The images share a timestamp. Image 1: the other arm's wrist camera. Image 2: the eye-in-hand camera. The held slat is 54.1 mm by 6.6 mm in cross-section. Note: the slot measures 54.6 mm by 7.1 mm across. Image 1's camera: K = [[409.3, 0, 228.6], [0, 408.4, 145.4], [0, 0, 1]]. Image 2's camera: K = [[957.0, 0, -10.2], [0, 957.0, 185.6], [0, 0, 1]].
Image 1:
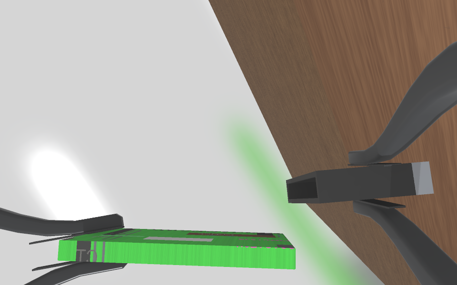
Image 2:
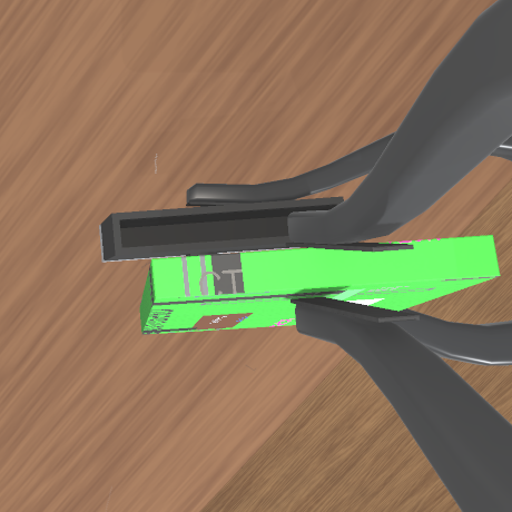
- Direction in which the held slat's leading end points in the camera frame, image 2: [0.12, 0.23, 0.97]
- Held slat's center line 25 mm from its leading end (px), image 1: [223, 246]
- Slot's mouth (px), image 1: [299, 189]
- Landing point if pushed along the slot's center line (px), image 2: [246, 313]
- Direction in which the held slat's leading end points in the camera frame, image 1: [1.00, 0.02, -0.06]
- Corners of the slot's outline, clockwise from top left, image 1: [286, 183], [315, 176], [317, 198], [288, 199]
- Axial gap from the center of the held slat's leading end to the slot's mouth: 7.3 mm

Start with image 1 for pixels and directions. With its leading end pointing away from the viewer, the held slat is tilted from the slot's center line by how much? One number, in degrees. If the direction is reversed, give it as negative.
-5

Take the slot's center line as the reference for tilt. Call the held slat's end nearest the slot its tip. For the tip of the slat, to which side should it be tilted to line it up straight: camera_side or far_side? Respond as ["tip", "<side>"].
["tip", "far_side"]
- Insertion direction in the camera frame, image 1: [1.00, -0.08, 0.04]

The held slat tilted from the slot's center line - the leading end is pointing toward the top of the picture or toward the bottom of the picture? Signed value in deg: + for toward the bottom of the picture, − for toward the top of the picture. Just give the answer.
7

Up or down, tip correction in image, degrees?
Up 7°
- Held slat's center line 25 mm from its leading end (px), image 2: [270, 302]
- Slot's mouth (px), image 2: [229, 225]
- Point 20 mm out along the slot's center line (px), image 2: [248, 218]

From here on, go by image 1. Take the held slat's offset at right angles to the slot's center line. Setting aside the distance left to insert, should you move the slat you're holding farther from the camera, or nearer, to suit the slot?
Farther
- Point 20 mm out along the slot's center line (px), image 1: [249, 194]

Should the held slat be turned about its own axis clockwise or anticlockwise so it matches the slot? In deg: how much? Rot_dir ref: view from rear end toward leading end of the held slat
1° anticlockwise
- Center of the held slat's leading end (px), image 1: [288, 248]

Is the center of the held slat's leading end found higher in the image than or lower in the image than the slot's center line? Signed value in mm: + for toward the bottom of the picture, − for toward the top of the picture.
22.1
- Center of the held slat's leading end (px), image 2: [253, 313]
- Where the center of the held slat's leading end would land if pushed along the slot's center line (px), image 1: [307, 246]
